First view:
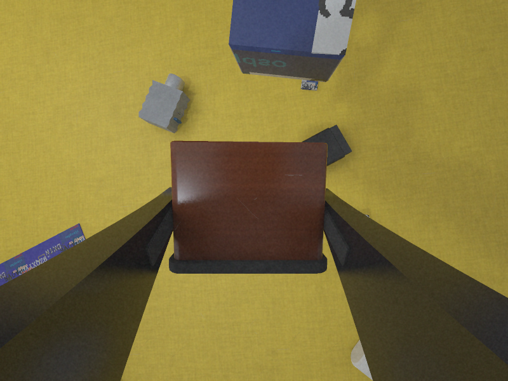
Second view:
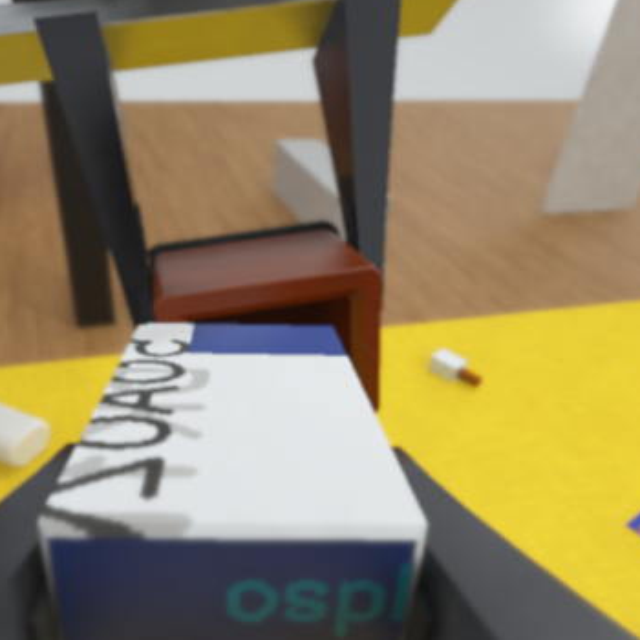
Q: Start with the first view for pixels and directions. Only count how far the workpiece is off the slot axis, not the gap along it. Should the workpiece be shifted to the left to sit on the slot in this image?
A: Yes
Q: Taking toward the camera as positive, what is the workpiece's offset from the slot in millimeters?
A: 8.2 mm
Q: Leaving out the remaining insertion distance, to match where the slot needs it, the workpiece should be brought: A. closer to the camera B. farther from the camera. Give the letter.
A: B
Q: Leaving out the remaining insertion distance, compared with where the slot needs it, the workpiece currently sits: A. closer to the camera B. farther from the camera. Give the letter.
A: A
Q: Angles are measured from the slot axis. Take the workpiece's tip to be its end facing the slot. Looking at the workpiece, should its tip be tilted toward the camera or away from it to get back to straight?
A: toward
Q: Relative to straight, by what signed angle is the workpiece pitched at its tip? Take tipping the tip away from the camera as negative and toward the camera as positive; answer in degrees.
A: -4°
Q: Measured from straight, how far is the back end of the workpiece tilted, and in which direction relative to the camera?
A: 4°, toward the camera
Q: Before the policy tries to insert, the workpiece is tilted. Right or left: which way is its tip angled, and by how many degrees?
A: Left, 7 degrees
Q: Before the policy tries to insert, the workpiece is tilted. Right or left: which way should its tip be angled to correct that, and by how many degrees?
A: Right, 7 degrees
